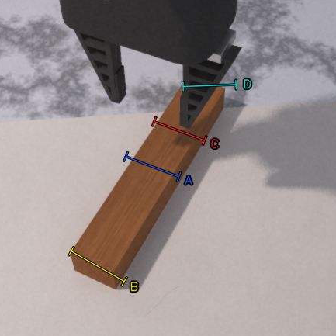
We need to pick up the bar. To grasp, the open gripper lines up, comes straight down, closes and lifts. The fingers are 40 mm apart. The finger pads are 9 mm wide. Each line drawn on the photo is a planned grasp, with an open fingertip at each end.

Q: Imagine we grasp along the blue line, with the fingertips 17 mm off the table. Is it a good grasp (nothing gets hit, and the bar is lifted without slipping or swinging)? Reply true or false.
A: true
